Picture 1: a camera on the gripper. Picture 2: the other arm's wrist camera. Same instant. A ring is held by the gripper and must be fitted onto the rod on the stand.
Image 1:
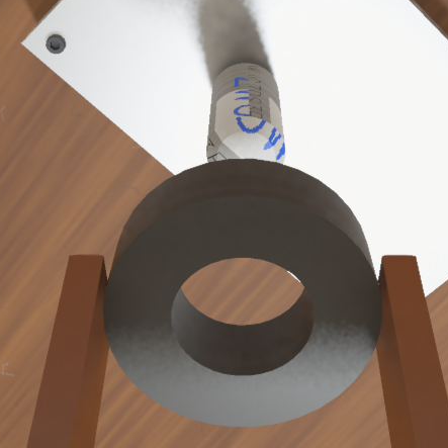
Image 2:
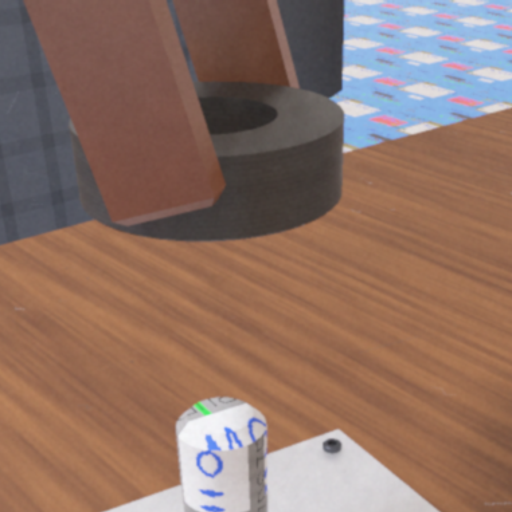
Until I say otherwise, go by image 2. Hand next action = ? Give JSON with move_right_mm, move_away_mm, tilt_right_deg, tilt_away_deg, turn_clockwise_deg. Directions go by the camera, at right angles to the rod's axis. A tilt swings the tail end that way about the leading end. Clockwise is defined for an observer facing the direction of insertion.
{"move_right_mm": -0.7, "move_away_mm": -0.4, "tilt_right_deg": 0, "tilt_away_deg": 0, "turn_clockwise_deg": 0}

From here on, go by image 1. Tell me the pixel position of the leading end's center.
(242,271)

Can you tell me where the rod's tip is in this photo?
(245,157)

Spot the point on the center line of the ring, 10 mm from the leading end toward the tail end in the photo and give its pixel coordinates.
(242,318)

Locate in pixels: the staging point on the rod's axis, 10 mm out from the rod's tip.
(246,184)

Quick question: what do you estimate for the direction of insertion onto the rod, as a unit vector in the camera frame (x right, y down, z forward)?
[0.00, -0.34, 0.94]

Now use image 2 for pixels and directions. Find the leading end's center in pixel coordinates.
(212,192)

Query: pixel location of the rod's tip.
(220,414)

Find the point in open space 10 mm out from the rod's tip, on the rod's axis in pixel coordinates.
(217,359)

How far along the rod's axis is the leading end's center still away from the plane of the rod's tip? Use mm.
35 mm

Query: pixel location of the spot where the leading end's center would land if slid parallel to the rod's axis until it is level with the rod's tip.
(224,413)

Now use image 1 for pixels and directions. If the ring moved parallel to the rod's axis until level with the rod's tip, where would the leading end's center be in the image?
(242,155)

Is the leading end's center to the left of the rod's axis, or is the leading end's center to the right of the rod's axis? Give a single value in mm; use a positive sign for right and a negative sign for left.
-1
